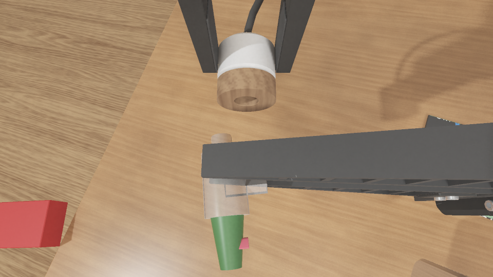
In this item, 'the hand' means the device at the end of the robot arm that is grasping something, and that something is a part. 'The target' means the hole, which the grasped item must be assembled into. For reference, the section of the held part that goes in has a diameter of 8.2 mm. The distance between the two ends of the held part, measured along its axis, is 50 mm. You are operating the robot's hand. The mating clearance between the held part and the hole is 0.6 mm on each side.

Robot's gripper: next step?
Tilt the part's rear end 5.5° to the left and 2.8° further from the camera, pivoting on its tip. Move the part 9.8 mm to the right and 9.8 mm nearer to the camera. Then guide it straight in.
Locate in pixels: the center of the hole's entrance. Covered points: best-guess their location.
(246, 101)
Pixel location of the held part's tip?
(221, 136)
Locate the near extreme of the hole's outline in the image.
(247, 96)
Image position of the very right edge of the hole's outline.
(258, 101)
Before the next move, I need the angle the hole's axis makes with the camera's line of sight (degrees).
67.2°
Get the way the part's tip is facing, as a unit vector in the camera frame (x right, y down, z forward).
[-0.10, -0.95, 0.30]
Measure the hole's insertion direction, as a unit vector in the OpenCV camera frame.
[0.00, -0.97, 0.26]
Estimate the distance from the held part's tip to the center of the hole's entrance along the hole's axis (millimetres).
11.5 mm
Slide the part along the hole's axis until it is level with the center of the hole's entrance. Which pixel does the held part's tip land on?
(221, 110)
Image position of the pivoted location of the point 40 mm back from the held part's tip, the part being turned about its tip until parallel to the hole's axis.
(218, 240)
